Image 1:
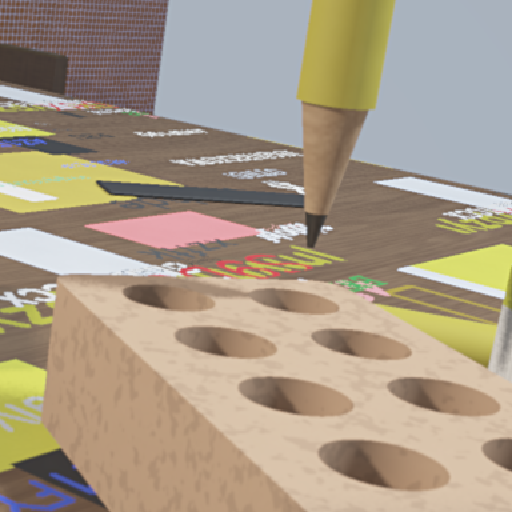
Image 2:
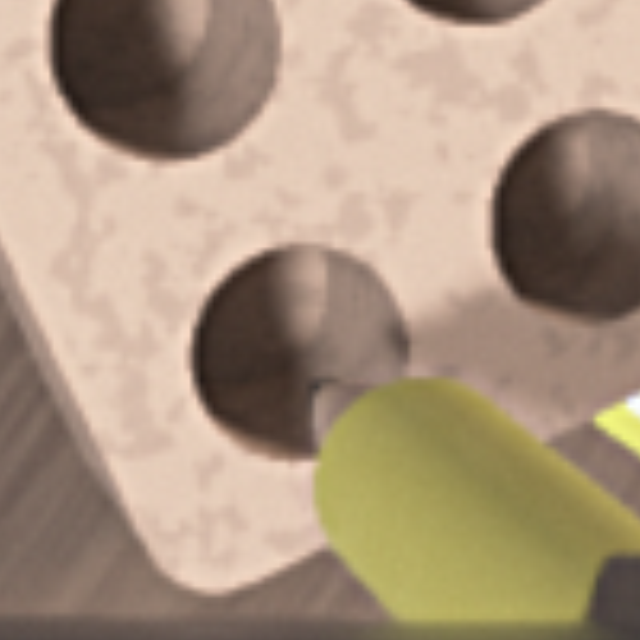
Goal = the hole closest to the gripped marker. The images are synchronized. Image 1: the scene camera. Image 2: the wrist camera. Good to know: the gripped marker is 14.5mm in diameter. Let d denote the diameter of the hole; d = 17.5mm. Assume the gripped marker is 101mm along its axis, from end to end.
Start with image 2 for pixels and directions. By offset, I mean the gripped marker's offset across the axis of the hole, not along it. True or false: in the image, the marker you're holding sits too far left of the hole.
True
